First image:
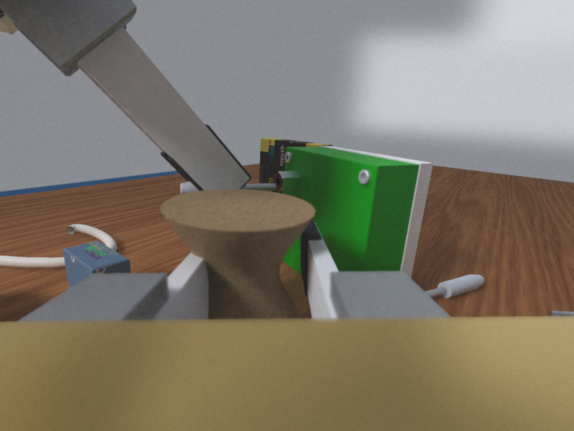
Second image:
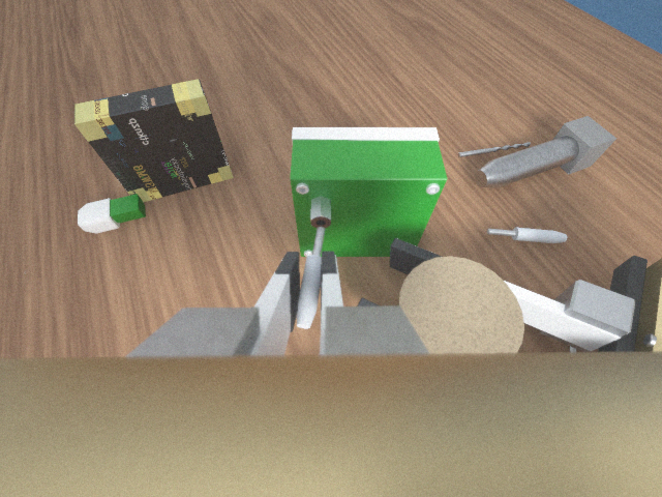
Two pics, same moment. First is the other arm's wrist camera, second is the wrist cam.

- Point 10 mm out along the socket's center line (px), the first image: (261, 182)
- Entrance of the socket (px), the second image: (320, 222)
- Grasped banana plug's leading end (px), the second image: (321, 228)

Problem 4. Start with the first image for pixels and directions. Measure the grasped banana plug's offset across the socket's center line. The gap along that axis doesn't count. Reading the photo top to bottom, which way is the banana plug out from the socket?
Toward the bottom

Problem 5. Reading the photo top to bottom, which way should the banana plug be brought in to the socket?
Toward the top

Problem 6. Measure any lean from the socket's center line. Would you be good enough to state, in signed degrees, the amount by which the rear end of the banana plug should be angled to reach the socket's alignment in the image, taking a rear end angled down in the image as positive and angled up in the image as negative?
+2°

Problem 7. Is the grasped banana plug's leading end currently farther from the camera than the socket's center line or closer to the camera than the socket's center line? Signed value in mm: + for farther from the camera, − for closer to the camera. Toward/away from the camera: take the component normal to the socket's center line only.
+0.5
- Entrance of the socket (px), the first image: (277, 181)
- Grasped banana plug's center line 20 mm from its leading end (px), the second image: (314, 263)
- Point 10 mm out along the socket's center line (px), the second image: (320, 240)
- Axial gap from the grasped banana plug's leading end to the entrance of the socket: 1.2 mm
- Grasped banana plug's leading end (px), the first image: (275, 186)
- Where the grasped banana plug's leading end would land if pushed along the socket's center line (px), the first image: (277, 186)
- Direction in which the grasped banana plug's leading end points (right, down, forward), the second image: [0.13, -0.84, 0.52]
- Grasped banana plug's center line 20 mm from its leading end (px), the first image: (240, 187)
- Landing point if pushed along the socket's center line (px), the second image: (321, 226)

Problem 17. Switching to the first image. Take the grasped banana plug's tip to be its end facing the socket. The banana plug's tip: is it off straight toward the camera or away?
Toward, by 8°.

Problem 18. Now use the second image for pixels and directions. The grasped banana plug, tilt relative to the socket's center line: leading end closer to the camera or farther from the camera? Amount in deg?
0°

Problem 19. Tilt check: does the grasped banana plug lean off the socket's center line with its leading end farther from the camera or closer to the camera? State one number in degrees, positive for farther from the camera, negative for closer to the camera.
0
